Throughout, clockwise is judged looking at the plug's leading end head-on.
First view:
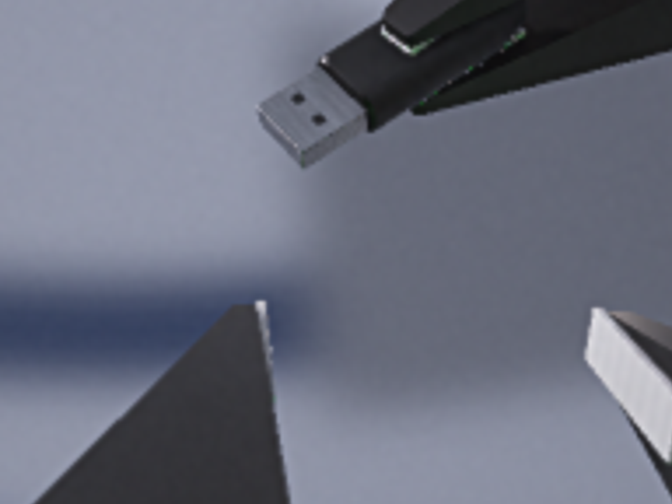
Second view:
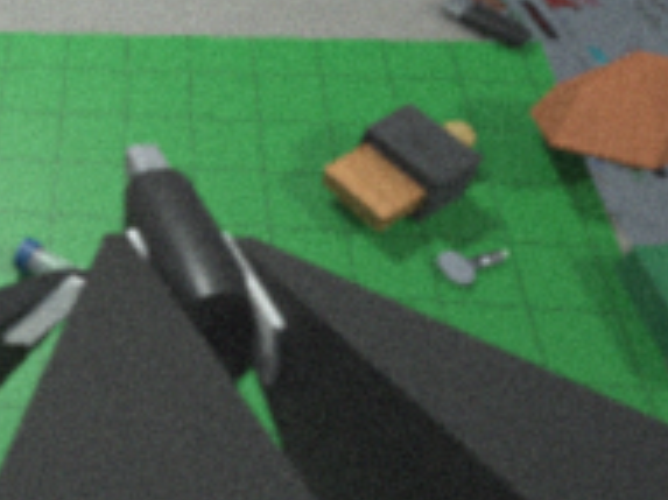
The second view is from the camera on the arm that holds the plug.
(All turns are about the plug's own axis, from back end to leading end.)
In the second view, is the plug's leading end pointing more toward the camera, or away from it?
Away
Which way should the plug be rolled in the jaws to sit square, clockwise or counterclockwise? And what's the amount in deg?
Counterclockwise, 6 deg
